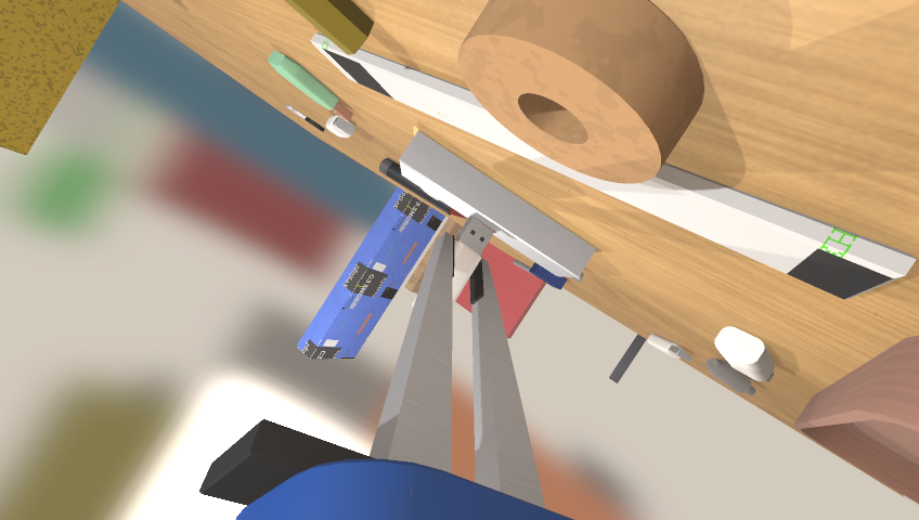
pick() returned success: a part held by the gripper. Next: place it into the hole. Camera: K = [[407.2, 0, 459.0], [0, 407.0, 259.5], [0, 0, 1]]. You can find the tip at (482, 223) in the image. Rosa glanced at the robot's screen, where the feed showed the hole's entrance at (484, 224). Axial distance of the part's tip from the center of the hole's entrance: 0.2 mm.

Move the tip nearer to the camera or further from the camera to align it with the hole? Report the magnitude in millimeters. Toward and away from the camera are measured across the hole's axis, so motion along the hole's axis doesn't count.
Can't tell exactly from this view: probably between 5.0 mm nearer and 6.0 mm further. A closer look or another angle would help.

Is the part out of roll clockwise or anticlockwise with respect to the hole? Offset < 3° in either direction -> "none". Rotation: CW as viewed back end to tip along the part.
Clockwise

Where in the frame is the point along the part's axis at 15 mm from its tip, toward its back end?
(463, 254)

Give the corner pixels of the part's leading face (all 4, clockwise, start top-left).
(469, 215), (474, 216), (494, 232), (489, 231)

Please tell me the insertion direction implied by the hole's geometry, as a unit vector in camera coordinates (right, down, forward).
[0.53, -0.84, 0.07]

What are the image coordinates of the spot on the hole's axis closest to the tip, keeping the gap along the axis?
(483, 225)

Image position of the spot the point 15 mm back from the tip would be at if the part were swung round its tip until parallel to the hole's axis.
(463, 253)

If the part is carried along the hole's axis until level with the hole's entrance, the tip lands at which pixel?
(482, 223)
